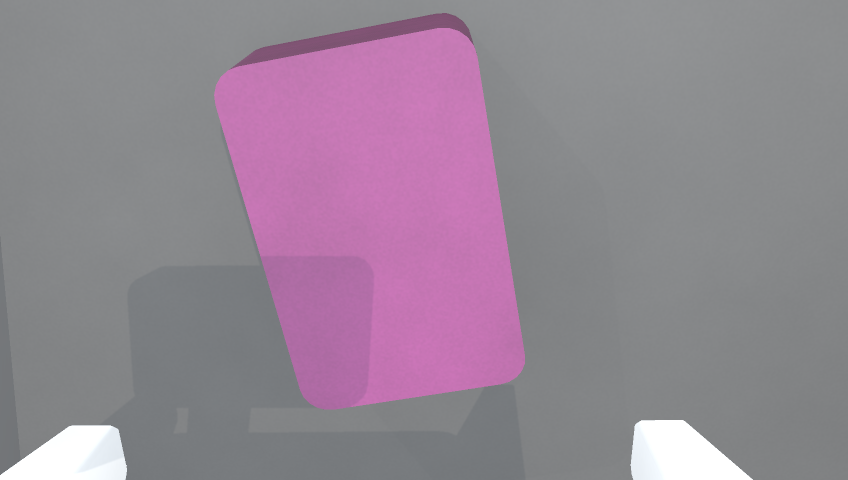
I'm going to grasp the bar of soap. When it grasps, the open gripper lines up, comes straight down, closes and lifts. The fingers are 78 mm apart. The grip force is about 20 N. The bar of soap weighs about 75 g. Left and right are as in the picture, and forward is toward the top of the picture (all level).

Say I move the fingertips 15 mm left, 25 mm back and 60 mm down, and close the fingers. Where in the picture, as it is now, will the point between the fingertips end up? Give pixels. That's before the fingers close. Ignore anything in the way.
[331, 369]

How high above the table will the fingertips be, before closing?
14 mm

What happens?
A finger hits the bar of soap on the way in.

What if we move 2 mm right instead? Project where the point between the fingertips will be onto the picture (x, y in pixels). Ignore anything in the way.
[392, 448]

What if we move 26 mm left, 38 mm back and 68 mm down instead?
[297, 398]

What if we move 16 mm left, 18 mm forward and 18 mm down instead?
[287, 289]

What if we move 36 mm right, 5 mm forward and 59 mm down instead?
[556, 257]

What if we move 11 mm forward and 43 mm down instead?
[389, 262]
